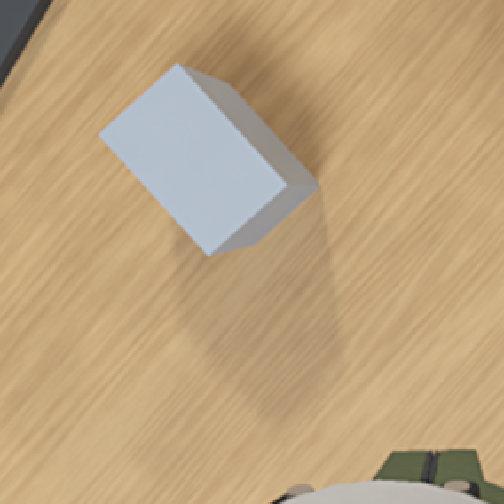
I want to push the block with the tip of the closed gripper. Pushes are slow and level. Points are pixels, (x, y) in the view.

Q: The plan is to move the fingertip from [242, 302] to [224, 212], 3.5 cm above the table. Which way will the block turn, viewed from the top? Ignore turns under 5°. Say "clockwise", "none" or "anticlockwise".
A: none

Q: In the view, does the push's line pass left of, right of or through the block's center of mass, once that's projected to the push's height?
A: Through it

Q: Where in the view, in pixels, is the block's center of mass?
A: [220, 162]
